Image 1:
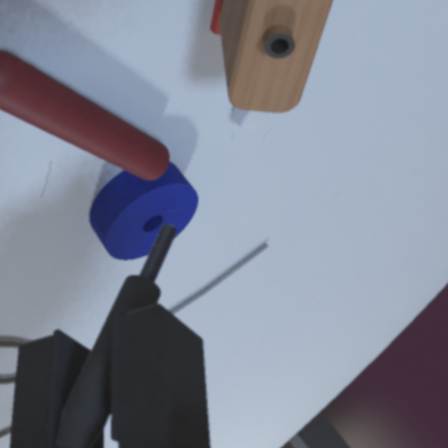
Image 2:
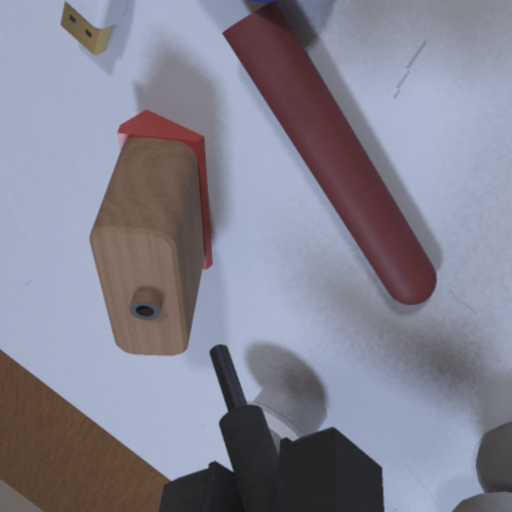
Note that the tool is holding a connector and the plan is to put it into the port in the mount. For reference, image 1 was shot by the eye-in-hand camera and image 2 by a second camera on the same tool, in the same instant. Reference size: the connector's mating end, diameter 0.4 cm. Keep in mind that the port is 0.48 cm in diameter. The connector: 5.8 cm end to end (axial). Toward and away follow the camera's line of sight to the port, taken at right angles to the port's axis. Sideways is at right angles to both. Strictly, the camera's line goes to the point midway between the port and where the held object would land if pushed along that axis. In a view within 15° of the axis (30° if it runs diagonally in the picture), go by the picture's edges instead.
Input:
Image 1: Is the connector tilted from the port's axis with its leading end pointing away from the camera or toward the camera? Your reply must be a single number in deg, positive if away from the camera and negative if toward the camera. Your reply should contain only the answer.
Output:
+5

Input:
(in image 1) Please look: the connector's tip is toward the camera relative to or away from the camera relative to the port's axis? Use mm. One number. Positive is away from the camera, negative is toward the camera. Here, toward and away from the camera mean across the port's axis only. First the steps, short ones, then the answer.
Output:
Image 1: leading end at [170, 228], port at [279, 46]
Image 2: leading end at [217, 348], port at [144, 310]
Let g be the gap along the axis, d the offset away from image 1's camera, and s the offset to the right in image 1
s ≈ -31.2 mm
In image 1 it looks 35.1 mm out along the axis: 0.59 g + 0.79 d + 0.14 s = 35.1
In image 2 it looks 4.7 mm out along the axis: 0.78 g - 0.55 d + 0.3 s = 4.7
Solving: g = 34.9 mm, d = 23.9 mm
Final answer: +23.9

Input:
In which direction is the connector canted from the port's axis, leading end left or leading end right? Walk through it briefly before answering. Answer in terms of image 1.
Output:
Leading end at [170, 228]
50 mm back along its center line: [86, 414]
If it were straight, that would be at [177, 431]
The difference has a component of 86.3 px left
At about 5.07 px/mm, that's 86.3 / 5.07 = 17.0 mm
Its back end leans asin(17.0 / 50) = 20° that way, so its leading end points right
Final answer: right
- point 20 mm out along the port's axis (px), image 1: [291, 97]
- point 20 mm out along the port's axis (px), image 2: [129, 370]
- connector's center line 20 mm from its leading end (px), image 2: [243, 426]
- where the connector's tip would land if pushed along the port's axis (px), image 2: [234, 236]
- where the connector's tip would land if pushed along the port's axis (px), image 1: [168, 127]
